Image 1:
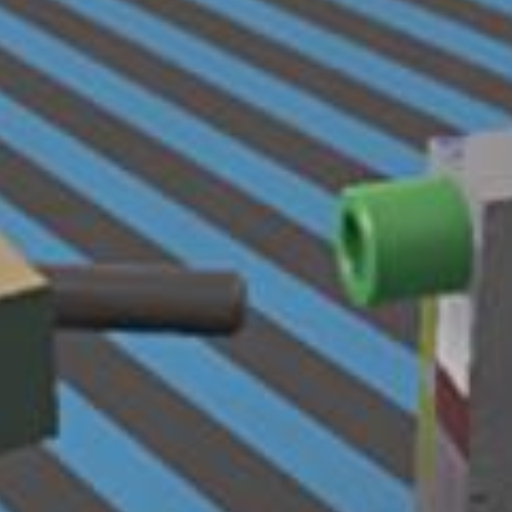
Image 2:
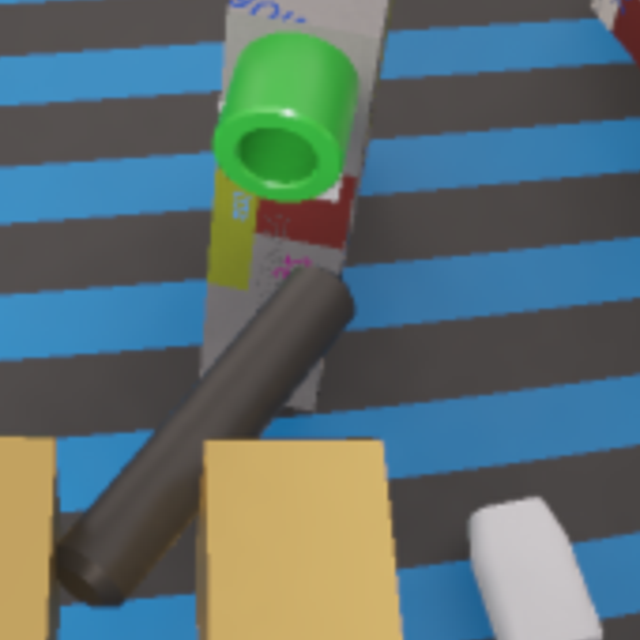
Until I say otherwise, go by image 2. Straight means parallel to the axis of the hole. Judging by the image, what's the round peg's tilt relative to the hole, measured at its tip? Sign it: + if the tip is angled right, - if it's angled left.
22°
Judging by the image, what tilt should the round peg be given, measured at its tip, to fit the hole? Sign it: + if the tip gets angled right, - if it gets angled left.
-22°
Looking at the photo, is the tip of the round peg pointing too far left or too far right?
It's pointing too far right.
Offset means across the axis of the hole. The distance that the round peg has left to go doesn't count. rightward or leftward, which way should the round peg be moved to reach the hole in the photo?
leftward
